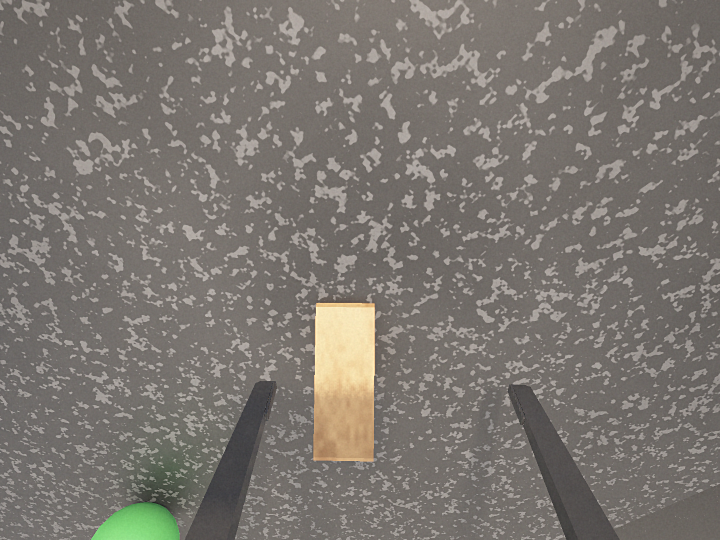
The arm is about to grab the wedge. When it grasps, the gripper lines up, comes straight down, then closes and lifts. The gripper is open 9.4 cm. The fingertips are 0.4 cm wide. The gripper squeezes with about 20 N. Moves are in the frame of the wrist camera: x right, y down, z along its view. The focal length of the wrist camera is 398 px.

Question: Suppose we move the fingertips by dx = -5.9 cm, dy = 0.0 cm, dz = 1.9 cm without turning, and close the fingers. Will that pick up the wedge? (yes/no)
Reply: no
